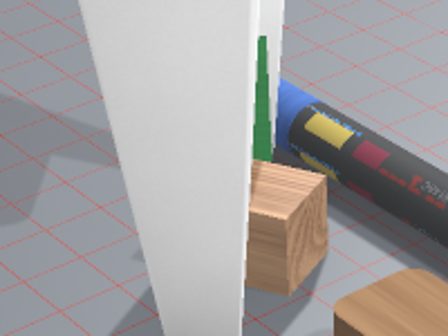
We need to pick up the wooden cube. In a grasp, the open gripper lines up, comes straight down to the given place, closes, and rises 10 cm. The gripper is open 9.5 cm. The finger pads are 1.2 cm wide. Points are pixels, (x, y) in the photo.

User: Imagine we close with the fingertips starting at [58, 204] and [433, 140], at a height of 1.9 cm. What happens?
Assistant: It slips out as the fingers close.
